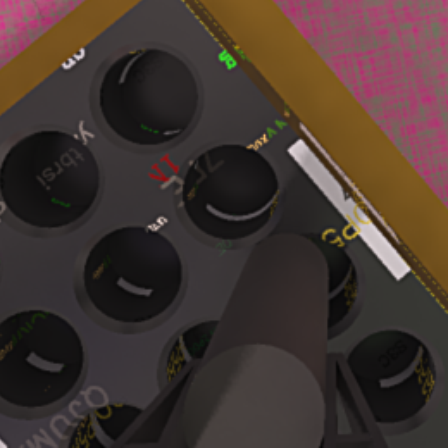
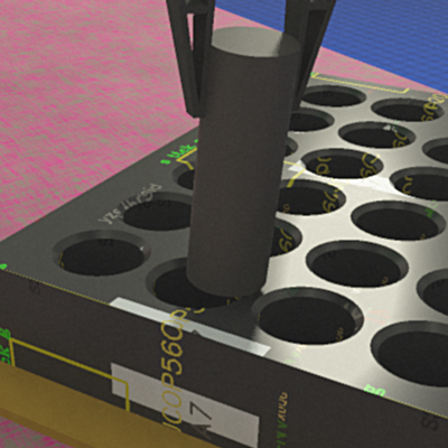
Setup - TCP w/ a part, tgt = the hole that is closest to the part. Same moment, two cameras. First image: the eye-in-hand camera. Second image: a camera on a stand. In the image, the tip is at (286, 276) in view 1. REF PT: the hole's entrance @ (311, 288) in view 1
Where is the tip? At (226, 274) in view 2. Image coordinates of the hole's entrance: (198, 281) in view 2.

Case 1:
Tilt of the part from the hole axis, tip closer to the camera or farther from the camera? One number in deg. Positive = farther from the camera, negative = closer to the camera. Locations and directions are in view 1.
3

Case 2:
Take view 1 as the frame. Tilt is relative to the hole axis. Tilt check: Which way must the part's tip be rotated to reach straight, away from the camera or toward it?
The tip must be rotated 3° toward the camera.
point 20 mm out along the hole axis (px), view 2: (199, 214)
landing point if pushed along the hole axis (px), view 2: (226, 285)
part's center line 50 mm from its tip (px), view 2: (247, 93)
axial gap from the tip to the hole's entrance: 3 mm
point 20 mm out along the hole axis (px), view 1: (312, 325)
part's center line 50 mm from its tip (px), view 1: (263, 375)

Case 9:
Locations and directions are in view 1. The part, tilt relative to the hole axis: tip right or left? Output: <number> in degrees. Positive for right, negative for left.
3

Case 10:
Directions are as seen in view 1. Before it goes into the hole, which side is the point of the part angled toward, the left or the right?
It's angled toward the right.

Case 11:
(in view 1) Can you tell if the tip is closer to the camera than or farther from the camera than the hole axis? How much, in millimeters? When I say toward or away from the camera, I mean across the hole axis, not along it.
closer, 5 mm

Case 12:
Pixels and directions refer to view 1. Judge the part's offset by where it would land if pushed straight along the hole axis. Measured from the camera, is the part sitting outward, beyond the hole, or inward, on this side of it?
Inward
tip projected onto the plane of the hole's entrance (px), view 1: (286, 271)
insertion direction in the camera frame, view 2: [0.01, 0.84, 0.55]
